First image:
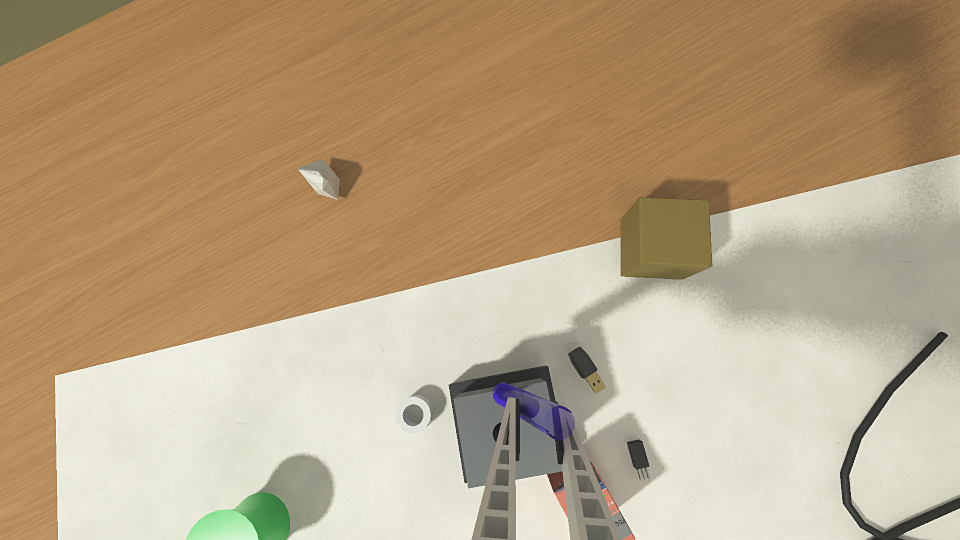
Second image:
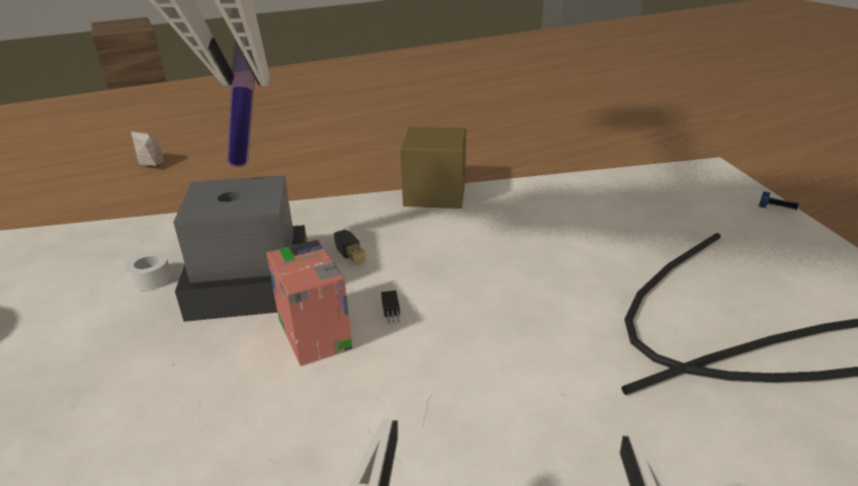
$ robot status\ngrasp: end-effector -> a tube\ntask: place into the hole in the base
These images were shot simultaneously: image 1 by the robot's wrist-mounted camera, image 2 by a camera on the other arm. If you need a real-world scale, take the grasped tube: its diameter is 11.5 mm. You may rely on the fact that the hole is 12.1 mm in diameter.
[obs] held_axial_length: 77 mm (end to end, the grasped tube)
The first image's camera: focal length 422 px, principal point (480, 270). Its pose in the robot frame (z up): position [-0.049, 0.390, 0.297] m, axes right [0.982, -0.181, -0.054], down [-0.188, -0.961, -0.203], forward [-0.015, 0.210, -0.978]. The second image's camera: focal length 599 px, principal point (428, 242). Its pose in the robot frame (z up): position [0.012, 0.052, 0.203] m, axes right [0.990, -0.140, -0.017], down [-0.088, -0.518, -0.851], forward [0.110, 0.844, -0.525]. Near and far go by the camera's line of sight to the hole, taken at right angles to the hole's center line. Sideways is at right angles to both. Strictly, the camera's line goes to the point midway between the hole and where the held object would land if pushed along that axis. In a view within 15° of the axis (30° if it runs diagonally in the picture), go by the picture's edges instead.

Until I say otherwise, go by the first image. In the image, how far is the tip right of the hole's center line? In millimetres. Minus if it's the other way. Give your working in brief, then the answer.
Tip at (502, 393), hole at (503, 433)
Gap along the axis ≈ 10.1 mm
Pushed straight in, it lands at (502, 392)
Its miss has a component of 0.6 px left
Scale that way ≈ 1.85 px/mm
Offset = 0.6 / 1.85 = 0.3 mm
So: -0.3

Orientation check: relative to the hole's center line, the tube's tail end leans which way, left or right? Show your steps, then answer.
Tip at (502, 393)
50 mm back along its center line: (534, 409)
If it were straight, that would be at (502, 403)
The difference has a component of 31.6 px right
At about 2.45 px/mm, that's 31.6 / 2.45 = 12.9 mm
Its tail end leans asin(12.9 / 50) = 15° that way, so its tip points left
So: right

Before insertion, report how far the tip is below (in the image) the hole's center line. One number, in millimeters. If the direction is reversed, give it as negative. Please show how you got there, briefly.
Tip at (502, 393), hole at (503, 433)
Gap along the axis ≈ 10.1 mm
Pushed straight in, it lands at (502, 392)
Its miss has a component of 41.6 px up in the image
Scale that way ≈ 1.93 px/mm
Offset = 41.6 / 1.93 = 21.6 mm
So: -21.6

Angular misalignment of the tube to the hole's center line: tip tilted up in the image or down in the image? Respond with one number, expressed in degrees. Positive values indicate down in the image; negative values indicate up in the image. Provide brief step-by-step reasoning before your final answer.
Tip at (502, 393)
50 mm back along its center line: (534, 409)
If it were straight, that would be at (502, 403)
The difference has a component of 6.4 px down in the image
At about 2.55 px/mm, that's 6.4 / 2.55 = 2.5 mm
Its tail end leans asin(2.5 / 50) = 3° that way, so its tip points up in the image
So: -3
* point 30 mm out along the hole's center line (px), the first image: (504, 445)
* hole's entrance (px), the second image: (228, 196)
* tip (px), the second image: (237, 162)
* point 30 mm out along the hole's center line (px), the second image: (217, 144)
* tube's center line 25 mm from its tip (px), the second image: (240, 122)
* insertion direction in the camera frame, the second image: [0.02, 0.85, 0.52]
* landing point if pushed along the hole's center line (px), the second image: (240, 179)
